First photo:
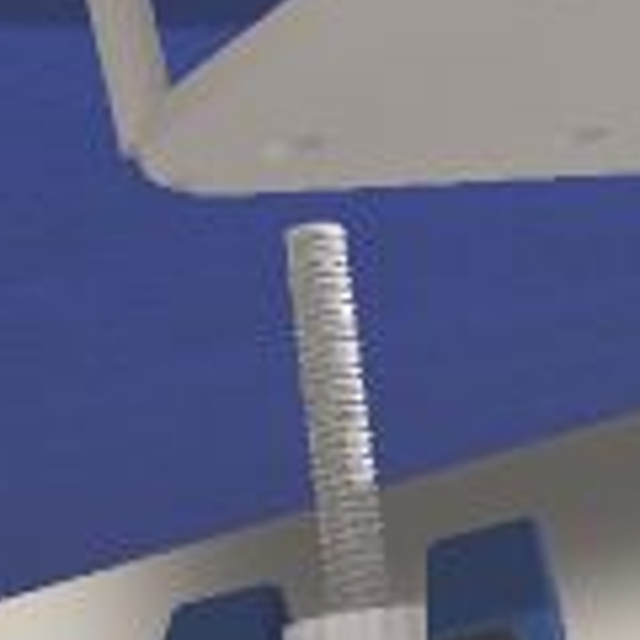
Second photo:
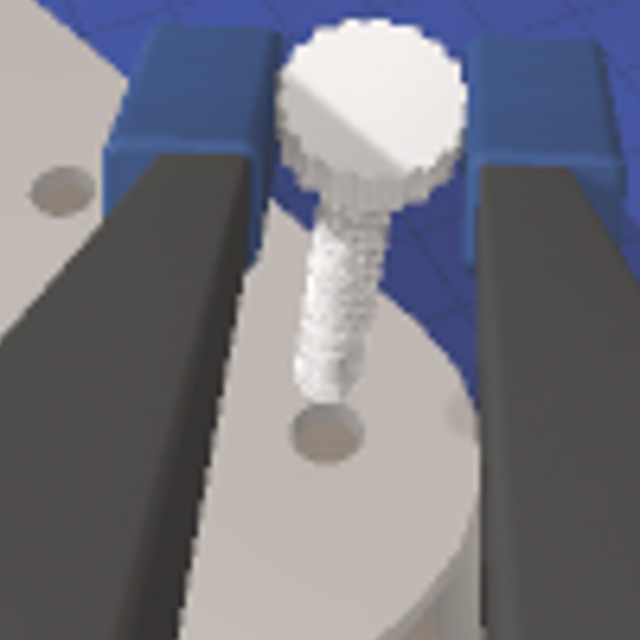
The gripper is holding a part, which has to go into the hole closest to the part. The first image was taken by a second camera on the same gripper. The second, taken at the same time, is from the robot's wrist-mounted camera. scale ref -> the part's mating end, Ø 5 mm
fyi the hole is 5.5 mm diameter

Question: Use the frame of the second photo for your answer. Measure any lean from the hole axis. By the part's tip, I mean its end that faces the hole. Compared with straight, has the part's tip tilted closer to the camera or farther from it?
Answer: Farther from the camera.

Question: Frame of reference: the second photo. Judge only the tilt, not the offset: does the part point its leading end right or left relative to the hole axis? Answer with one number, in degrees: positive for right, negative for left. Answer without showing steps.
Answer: -5

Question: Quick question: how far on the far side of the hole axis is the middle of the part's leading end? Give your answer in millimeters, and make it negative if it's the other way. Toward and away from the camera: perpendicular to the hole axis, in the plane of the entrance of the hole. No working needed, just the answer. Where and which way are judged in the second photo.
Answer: 0
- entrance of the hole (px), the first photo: (293, 147)
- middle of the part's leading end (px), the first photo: (313, 232)
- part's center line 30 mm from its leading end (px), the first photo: (359, 601)
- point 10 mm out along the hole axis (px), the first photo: (321, 264)
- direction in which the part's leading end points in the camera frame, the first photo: [-0.14, -0.94, 0.30]
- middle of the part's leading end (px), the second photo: (327, 372)
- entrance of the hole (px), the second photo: (327, 432)
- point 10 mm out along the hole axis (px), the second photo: (327, 348)
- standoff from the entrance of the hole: 7 mm
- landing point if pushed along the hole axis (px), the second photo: (327, 433)
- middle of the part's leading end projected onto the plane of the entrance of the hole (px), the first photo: (293, 147)
